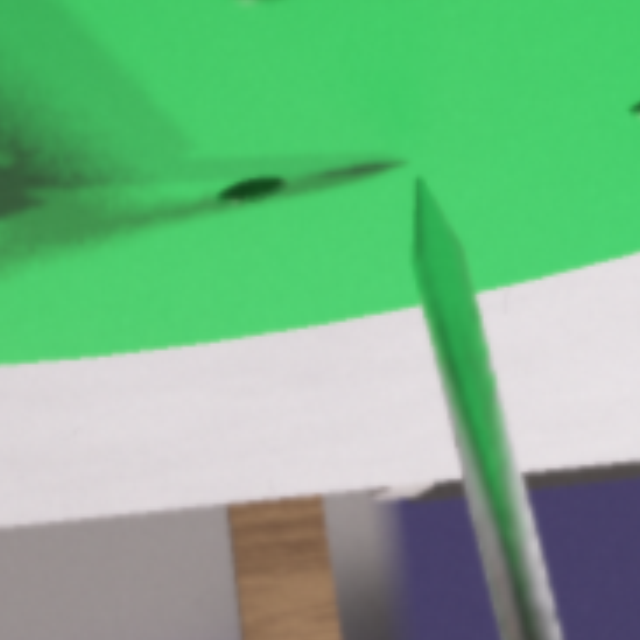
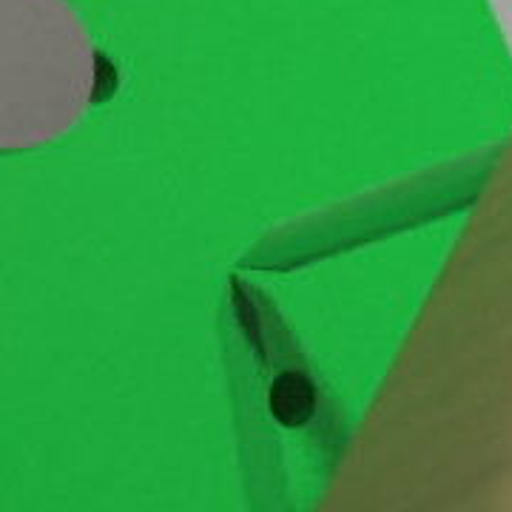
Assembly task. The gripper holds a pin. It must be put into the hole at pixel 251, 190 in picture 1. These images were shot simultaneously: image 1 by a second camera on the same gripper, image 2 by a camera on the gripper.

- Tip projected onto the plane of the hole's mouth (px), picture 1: x=414, y=161
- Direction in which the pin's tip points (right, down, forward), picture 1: [-0.25, -0.95, 0.17]
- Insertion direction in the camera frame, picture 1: [-0.30, -0.94, 0.14]
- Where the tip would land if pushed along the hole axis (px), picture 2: x=228, y=268
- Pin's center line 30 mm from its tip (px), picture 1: x=513, y=564
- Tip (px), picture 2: x=237, y=264

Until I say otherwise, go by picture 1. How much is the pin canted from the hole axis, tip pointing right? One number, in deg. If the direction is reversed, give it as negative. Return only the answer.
+3

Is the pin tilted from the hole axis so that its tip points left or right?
Right
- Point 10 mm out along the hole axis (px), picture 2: x=369, y=371
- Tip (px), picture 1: x=419, y=177

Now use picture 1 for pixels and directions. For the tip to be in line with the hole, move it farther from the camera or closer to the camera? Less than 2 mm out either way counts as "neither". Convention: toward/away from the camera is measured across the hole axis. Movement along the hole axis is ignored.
Closer

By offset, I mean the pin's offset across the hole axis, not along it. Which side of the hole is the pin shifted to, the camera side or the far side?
The far side, 3.4 mm.

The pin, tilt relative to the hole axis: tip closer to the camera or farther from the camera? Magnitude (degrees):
Farther, 1°

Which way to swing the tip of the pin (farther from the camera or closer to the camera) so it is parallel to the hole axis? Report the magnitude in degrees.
Closer, 1°
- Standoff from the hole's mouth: 1.3 mm
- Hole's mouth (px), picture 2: x=294, y=399

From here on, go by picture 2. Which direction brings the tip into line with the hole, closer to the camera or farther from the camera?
Farther

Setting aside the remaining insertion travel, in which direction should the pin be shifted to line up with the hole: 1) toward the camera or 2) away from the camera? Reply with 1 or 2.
2
